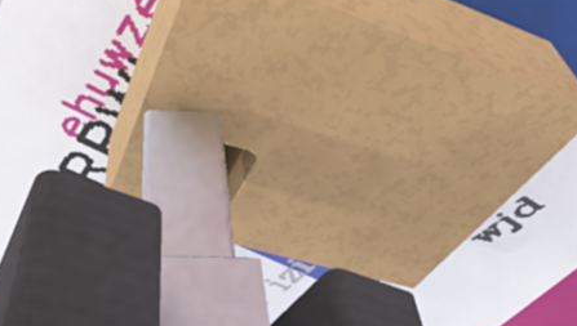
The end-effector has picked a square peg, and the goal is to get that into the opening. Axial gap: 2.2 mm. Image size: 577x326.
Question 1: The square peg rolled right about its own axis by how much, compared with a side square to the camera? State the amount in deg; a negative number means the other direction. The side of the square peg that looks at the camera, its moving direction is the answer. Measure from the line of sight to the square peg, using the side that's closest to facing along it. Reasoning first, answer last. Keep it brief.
Across its tip, its midline runs from [147, 138] to [213, 140]
Square to the camera, that would run from [147, 140] to [213, 138]
So it's rolled about 5° right
=> 5
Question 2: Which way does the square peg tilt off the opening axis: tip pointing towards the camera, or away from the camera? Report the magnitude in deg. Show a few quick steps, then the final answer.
Tip at [180, 139]
20 mm back along its center line: [185, 262]
If it were straight, that would be at [181, 261]
The difference has a component of 1.2 px away from the camera
At about 6.22 px/mm, that's 1.2 / 6.22 = 0.2 mm
Its tail end leans asin(0.2 / 20) = 1° that way, so its tip points towards the camera
=> towards, 1 degree
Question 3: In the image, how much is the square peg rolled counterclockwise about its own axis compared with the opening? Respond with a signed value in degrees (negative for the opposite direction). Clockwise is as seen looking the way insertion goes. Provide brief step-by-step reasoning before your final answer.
Across its tip, its midline runs from [147, 138] to [213, 140]
Matched to the opening, that would run from [149, 130] to [211, 147]
So it's rolled about 17° counterclockwise
=> 17
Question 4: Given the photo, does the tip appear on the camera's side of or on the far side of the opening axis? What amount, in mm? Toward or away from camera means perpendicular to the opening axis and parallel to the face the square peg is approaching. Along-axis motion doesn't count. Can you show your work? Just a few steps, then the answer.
Tip at [180, 139], opening at [209, 173]
Gap along the axis ≈ 2.2 mm
Pushed straight in, it lands at [180, 128]
Its miss has a component of 45.2 px towards the camera
Scale that way ≈ 5.95 px/mm
Offset = 45.2 / 5.95 = 7.6 mm
=> camera's side, 7.6 mm
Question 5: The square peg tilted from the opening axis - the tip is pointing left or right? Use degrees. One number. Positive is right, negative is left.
-1
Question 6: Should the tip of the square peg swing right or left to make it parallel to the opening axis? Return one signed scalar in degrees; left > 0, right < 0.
-1
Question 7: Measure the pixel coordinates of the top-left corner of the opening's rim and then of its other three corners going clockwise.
[186, 133], [260, 155], [228, 208], [160, 189]
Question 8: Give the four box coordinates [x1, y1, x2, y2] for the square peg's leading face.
[147, 110, 216, 165]
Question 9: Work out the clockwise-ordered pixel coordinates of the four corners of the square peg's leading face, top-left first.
[148, 110], [216, 113], [210, 165], [147, 163]
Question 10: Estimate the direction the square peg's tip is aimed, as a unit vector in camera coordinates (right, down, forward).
[-0.04, -0.77, 0.63]
